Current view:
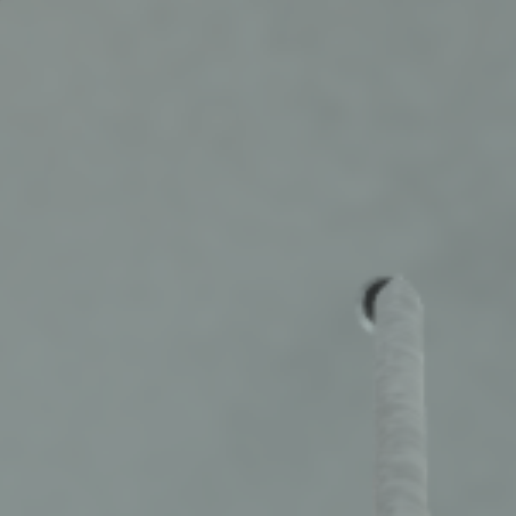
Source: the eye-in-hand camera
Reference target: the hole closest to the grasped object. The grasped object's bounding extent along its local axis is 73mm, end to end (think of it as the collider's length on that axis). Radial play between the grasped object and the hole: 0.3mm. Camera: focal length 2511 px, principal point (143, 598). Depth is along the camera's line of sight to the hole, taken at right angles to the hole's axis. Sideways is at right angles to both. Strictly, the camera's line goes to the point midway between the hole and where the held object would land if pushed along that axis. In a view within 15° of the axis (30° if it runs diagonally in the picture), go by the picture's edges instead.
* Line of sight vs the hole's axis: 20°
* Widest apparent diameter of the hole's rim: 51 px
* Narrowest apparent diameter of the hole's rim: 48 px
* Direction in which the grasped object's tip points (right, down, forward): [0.08, -0.51, 0.86]
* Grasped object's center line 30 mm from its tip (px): (399, 463)
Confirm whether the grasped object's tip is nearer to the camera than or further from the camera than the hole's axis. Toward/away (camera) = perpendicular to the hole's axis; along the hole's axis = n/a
Nearer
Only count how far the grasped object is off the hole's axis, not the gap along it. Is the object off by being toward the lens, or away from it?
Toward the lens, 4.4 mm.
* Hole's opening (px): (386, 307)
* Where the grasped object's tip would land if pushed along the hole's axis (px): (408, 257)
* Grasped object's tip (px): (397, 277)
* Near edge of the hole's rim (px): (398, 285)
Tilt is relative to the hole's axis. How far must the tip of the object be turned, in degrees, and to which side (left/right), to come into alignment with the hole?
11 degrees, right
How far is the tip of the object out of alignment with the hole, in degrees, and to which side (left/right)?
11 degrees, left
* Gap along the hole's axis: 5.2 mm
